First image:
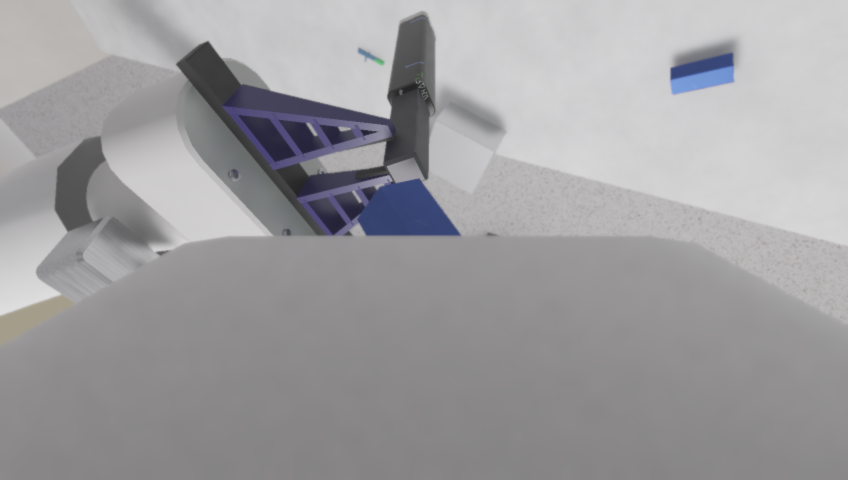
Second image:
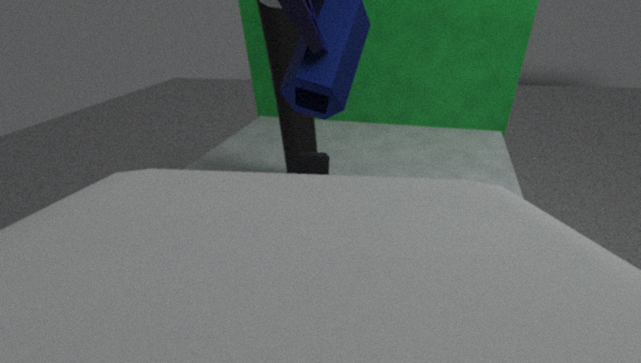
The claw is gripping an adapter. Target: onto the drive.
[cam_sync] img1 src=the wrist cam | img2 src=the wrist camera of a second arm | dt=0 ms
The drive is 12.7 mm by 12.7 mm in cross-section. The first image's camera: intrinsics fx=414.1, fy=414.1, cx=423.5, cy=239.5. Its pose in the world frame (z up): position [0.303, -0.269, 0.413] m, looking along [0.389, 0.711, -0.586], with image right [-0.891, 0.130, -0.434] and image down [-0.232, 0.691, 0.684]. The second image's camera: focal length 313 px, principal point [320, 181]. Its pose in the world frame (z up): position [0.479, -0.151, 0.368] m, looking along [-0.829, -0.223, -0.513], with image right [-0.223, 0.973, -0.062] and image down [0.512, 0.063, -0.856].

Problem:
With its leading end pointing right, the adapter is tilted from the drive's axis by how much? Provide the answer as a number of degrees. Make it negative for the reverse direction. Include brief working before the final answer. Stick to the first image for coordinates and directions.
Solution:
Leading end at [395, 209]
10 mm back along its center line: [409, 230]
If it were straight, that would be at [393, 231]
The difference has a component of 16.0 px right
At about 3.32 px/mm, that's 16.0 / 3.32 = 4.8 mm
Its tail end leans asin(4.8 / 10) = 29° that way, so its leading end points left
Answer: -29

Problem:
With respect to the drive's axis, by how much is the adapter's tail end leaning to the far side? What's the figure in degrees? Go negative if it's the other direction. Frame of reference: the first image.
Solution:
2

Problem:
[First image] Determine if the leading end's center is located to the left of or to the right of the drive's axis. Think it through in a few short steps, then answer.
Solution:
Leading end at [395, 209], drive at [405, 173]
Gap along the axis ≈ 19.7 mm
Pushed straight on, it lands at [399, 171]
Its miss has a component of 6.8 px left
Scale that way ≈ 2.86 px/mm
Offset = 6.8 / 2.86 = 2.4 mm
Answer: left
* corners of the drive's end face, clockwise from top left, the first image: [385, 166], [413, 156], [425, 180], [398, 188]
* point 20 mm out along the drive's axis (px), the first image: [402, 211]
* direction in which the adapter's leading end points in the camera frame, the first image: [-0.46, -0.70, 0.55]
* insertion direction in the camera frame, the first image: [0.02, -0.72, 0.70]
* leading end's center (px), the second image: [311, 101]
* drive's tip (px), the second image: [313, 152]
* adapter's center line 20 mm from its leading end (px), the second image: [325, 60]
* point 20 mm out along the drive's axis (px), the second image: [314, 101]
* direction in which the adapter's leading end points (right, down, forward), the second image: [-0.28, 0.91, -0.31]
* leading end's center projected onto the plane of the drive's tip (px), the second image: [309, 152]
